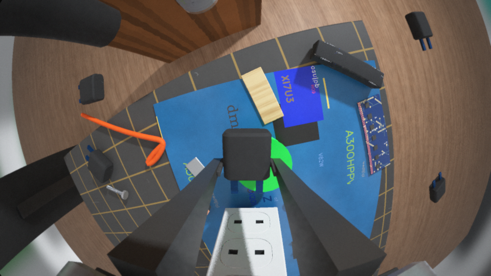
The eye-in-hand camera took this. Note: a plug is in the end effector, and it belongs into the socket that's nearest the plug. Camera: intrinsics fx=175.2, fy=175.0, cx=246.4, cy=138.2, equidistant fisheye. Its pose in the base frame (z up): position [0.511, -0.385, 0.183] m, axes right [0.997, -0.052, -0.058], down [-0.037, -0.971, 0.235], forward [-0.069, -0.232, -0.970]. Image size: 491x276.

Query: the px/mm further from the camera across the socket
0.6

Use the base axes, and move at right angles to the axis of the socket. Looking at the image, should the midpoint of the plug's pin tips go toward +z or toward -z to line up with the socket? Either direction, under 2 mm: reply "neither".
-z

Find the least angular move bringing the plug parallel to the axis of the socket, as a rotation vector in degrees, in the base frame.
[0, 0, 3]

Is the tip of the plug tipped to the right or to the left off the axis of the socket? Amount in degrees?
left, 3.0 degrees

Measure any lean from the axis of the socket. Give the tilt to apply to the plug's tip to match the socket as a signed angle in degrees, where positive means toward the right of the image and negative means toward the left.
+3.0°

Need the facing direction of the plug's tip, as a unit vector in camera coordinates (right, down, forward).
[0.00, 0.97, 0.24]

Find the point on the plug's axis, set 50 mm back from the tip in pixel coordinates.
(246, 138)

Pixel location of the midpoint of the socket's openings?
(248, 221)

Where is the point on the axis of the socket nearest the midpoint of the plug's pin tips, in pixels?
(246, 191)

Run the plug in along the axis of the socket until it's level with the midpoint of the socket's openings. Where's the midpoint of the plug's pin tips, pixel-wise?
(248, 224)

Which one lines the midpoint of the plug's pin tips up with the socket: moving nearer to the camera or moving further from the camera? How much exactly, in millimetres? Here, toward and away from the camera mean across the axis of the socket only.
further, 3.5 mm

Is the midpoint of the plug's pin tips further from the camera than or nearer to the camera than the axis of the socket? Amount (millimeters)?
nearer, 3.5 mm

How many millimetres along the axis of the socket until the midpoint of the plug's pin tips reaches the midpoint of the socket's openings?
37.7 mm

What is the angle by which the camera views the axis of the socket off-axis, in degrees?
49.4 degrees

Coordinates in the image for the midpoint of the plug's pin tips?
(246, 192)

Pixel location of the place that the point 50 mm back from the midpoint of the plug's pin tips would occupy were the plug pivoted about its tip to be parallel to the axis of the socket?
(243, 138)

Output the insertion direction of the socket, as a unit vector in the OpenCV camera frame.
[0.05, 0.97, 0.23]
